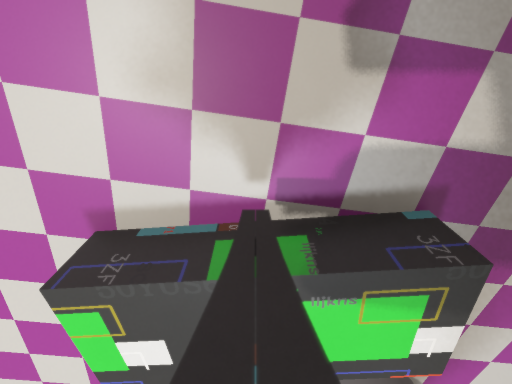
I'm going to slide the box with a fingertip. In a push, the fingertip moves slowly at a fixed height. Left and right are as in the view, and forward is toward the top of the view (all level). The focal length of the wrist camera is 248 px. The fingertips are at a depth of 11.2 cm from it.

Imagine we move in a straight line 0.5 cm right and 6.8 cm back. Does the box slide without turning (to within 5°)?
Yes.
